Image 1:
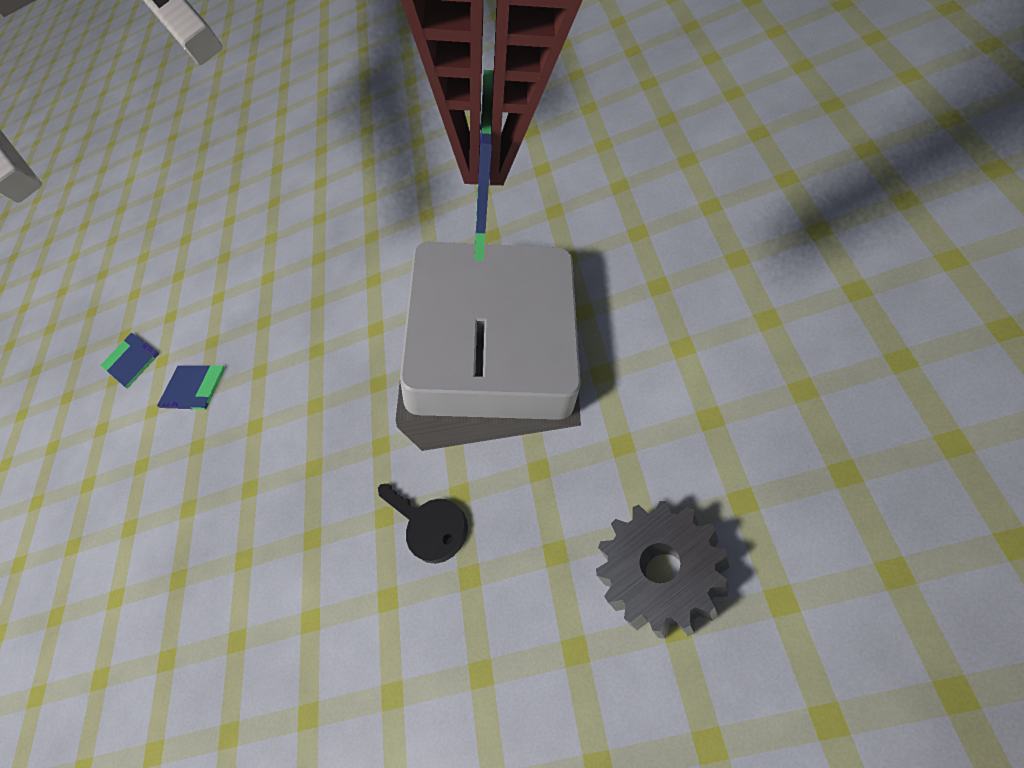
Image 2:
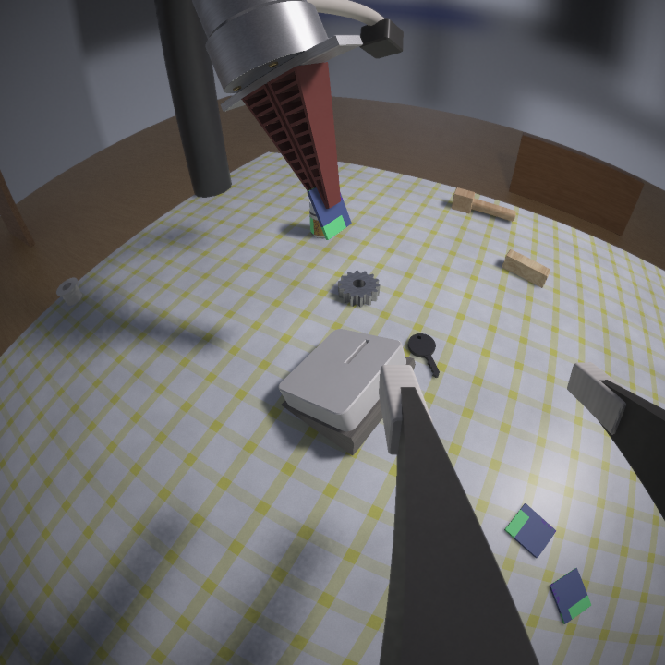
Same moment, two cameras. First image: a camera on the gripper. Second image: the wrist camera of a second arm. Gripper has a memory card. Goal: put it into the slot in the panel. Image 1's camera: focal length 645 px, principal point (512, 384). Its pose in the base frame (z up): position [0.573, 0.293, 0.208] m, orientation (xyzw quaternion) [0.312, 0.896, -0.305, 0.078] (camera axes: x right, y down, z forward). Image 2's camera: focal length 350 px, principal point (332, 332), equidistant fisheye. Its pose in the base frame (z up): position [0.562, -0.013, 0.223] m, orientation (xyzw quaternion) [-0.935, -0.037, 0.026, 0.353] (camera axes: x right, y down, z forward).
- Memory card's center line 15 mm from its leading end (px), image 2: (331, 209)
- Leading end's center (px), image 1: (480, 223)
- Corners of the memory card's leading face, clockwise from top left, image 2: (326, 240), (349, 223), (351, 223), (328, 240)
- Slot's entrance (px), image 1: (480, 346)
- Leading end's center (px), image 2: (339, 231)
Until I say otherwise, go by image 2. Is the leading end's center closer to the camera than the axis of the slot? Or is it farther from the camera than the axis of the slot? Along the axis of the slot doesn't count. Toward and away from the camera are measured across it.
Farther
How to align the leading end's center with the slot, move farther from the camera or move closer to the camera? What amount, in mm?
Closer, 13.1 mm
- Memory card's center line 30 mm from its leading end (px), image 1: (486, 113)
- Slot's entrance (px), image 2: (357, 351)
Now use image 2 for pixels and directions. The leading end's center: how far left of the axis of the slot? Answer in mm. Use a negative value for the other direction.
-16.1
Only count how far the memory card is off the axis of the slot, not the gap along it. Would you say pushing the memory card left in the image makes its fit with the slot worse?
No
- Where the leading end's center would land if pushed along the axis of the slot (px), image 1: (475, 395)
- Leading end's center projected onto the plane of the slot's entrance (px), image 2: (374, 333)
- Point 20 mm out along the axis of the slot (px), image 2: (348, 328)
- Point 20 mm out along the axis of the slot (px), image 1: (481, 312)
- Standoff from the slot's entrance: 80.8 mm
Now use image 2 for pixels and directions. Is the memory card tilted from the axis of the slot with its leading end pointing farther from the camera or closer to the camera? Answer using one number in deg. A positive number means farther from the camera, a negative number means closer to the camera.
-1
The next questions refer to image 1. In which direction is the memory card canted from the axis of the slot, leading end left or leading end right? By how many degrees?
Left, 1°
